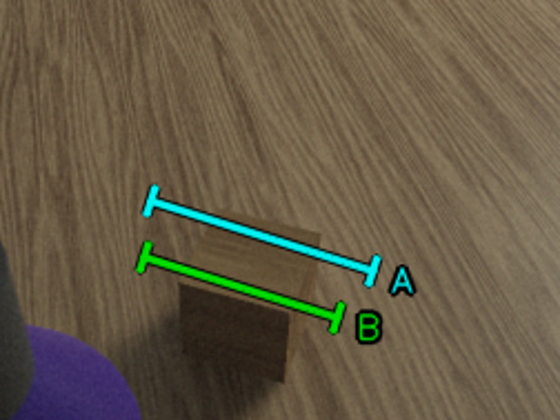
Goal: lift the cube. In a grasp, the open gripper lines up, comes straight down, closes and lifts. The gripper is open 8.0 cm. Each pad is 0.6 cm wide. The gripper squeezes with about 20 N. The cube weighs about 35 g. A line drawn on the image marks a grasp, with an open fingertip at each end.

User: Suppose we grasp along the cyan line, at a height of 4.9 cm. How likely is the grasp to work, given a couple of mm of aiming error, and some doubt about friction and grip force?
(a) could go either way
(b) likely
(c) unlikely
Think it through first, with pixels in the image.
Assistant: Open fingertips: (150, 200) and (372, 271)
Way in: clear.
Between the pads: nothing. They close 1.1 cm short of it.
Answer: c
